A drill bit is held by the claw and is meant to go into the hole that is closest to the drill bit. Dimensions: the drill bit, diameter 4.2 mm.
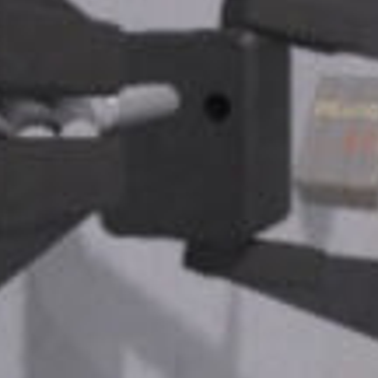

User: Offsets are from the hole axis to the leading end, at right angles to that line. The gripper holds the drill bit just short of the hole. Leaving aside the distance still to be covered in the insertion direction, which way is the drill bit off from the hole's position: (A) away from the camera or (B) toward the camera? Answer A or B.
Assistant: A
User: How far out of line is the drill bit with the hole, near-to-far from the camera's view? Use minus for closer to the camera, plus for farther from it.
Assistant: +1.0 mm
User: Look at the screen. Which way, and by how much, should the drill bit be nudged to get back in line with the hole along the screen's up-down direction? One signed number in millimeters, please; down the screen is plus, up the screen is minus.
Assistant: +0.9 mm
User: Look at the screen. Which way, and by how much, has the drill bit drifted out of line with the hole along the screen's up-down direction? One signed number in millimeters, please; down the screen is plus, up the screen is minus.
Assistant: -0.9 mm
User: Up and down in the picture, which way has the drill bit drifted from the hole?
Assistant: Up
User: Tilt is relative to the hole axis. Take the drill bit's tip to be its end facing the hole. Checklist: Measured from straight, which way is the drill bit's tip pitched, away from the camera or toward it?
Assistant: The tip is pitched 5° away from the camera.
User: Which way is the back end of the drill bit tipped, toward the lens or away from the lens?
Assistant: Toward the lens
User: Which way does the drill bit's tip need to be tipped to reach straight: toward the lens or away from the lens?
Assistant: Toward the lens, by 5°.
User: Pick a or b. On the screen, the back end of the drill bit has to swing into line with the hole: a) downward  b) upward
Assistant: b
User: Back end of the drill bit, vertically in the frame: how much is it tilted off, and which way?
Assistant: 2°, down
